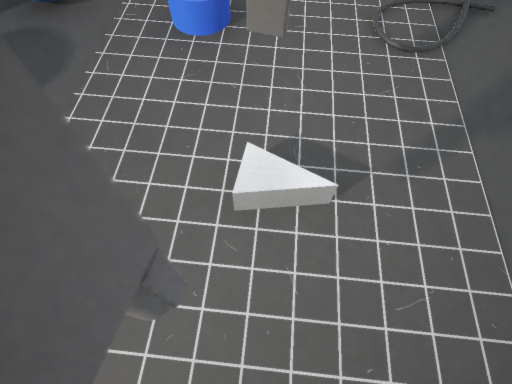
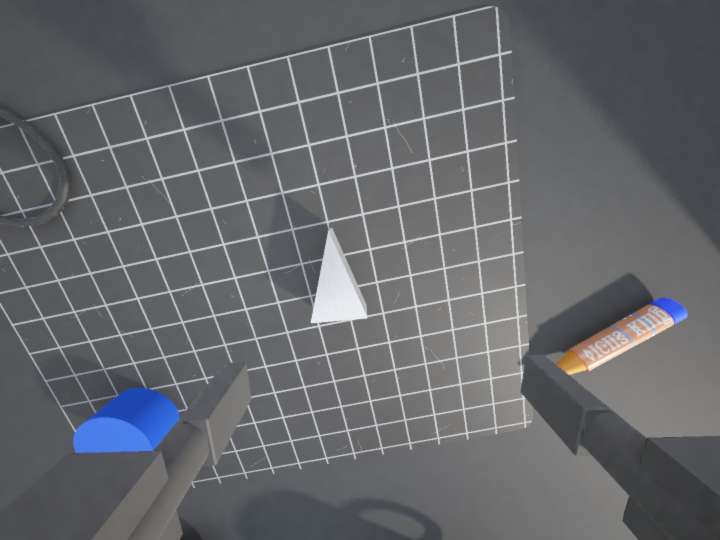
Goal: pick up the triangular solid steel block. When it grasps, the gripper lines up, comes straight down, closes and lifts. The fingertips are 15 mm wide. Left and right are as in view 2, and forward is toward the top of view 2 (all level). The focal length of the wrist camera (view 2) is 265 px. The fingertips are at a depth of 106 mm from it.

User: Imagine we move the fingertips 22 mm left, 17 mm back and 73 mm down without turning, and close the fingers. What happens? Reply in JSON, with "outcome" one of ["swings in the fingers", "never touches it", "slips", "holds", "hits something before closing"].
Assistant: {"outcome": "never touches it"}

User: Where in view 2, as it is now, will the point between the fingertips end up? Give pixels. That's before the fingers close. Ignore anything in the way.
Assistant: (341, 330)

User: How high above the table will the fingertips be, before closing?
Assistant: 10 mm
